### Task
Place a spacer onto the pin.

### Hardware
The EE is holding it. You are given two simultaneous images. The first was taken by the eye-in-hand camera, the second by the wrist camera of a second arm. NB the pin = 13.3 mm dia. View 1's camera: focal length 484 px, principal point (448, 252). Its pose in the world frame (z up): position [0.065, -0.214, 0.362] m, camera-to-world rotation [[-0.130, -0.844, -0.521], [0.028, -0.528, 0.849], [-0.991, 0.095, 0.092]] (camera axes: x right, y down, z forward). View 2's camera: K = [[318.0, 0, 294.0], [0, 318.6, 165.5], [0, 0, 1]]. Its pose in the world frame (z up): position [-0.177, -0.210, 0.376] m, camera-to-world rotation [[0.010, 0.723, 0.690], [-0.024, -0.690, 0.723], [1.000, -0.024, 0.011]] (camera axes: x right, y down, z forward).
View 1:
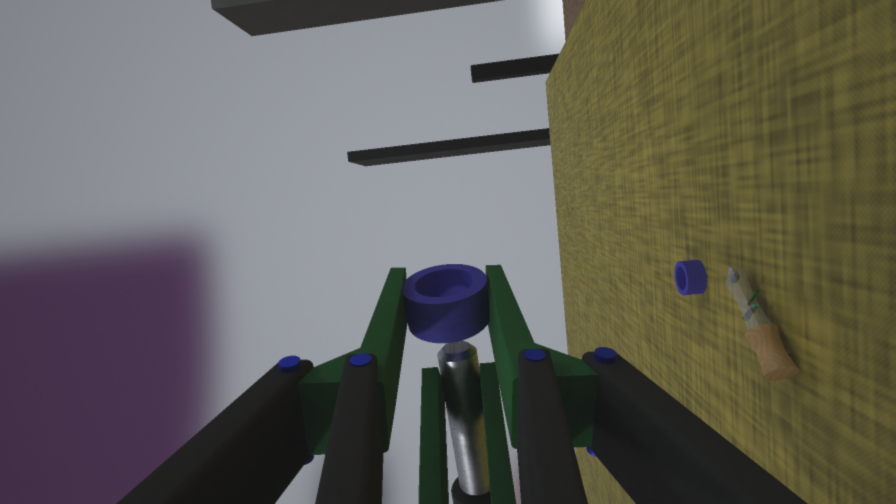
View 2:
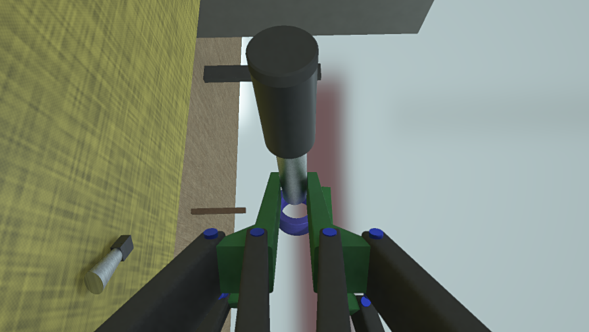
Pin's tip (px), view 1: (456, 346)
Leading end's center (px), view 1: (449, 320)
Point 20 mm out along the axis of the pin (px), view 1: (446, 290)
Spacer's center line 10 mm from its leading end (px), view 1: (445, 293)
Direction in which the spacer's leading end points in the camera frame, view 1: [0.13, 0.91, 0.39]
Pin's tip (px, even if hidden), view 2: (294, 195)
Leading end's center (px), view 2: (296, 203)
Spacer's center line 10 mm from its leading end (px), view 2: (296, 212)
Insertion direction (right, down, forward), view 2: [-0.04, -0.49, -0.87]
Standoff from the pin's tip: 10.1 mm
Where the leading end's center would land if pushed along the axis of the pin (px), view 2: (296, 196)
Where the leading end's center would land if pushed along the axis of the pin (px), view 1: (453, 348)
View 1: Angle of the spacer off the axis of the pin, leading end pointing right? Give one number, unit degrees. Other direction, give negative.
-0.9
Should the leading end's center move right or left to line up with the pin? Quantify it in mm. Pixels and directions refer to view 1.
0.8 mm right
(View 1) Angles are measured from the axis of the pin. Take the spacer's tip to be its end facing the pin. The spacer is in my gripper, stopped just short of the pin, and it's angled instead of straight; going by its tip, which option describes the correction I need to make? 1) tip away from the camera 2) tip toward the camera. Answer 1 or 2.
2
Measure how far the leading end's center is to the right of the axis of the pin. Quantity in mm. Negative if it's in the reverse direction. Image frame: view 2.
+0.6
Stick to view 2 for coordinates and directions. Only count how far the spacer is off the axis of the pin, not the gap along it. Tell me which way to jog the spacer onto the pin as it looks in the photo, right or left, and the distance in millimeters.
Left, 0.6 millimeters
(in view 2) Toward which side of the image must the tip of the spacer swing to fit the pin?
Left
